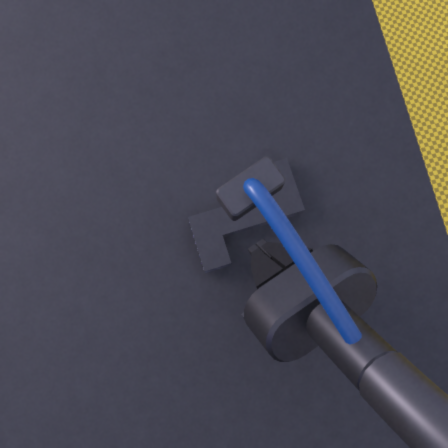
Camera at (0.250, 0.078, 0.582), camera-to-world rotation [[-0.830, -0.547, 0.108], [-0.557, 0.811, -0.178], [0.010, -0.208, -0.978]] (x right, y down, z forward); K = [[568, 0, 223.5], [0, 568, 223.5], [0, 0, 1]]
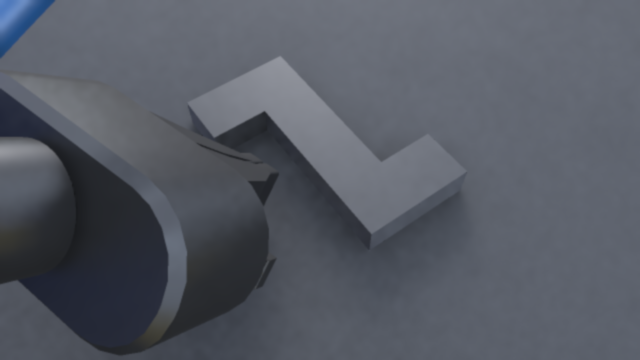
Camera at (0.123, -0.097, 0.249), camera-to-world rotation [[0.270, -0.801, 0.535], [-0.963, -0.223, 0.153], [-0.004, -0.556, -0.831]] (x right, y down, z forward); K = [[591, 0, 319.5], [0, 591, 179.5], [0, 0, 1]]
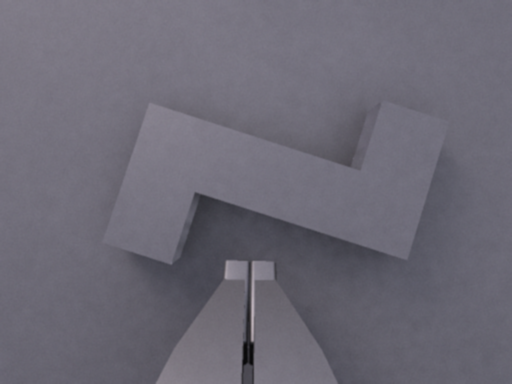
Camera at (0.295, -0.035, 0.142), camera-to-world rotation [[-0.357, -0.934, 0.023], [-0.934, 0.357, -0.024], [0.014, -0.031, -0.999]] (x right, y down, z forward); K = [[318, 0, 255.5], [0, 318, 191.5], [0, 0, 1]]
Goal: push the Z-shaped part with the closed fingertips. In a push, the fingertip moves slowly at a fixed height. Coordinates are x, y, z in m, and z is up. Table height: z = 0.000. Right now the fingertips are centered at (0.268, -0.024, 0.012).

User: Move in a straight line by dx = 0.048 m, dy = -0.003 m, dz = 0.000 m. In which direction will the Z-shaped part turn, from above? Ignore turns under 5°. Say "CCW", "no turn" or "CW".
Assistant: CW

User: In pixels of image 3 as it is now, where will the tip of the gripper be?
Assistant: (214, 162)

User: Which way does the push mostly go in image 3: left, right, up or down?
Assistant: up

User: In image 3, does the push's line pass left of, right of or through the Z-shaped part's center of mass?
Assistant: Left of it

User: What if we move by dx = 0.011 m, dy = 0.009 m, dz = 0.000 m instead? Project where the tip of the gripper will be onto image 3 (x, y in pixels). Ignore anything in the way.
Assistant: (220, 256)
